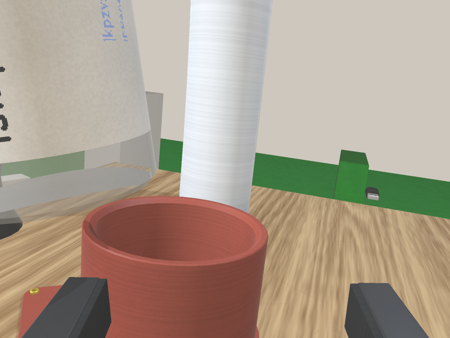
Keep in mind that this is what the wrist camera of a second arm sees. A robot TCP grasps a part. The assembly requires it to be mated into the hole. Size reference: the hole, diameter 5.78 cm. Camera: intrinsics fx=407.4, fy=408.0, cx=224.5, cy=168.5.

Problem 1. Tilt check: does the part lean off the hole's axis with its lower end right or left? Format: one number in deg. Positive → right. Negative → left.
12
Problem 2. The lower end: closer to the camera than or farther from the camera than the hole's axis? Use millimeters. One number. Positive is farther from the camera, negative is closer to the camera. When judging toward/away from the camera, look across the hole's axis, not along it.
-18
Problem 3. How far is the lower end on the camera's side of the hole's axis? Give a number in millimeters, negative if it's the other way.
18
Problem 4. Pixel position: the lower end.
(60, 190)
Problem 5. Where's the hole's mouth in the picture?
(177, 223)
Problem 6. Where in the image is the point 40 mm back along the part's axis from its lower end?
(31, 48)
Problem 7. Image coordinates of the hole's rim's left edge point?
(95, 221)
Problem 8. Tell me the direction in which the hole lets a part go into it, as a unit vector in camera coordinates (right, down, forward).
[-0.10, 0.97, 0.22]
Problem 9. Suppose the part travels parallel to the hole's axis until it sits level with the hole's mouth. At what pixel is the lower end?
(60, 242)
